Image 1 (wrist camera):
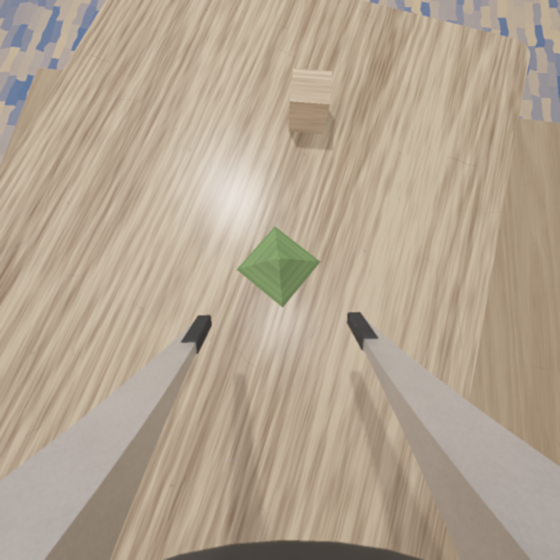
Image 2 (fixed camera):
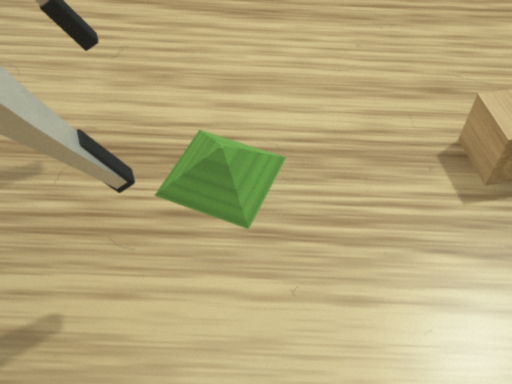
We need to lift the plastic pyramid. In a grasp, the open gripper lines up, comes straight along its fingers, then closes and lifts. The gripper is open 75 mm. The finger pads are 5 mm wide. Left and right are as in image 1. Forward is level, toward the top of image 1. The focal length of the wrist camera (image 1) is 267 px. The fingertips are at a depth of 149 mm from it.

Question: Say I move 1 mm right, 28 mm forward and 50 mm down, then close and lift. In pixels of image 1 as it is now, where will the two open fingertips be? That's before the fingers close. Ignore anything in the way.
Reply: (230, 287) and (329, 285)

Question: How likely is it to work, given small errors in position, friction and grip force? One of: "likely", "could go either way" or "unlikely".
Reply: unlikely
